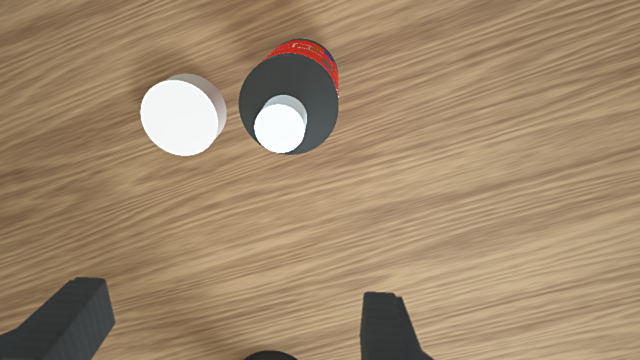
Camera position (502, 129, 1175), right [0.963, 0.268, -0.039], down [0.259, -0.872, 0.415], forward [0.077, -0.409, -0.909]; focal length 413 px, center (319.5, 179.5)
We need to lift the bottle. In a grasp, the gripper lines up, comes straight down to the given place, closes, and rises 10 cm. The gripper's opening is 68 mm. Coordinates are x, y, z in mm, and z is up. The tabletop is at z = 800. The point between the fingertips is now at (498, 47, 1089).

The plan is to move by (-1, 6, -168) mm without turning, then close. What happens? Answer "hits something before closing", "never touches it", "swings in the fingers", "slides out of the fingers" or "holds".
holds

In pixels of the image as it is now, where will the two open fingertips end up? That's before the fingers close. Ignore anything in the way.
(242, 113) and (349, 118)

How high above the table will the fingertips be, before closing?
121 mm

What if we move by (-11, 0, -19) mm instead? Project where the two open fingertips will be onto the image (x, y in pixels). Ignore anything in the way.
(105, 252) and (323, 262)

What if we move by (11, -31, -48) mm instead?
(192, 284) and (357, 293)

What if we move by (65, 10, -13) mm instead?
(349, 298) and (575, 310)
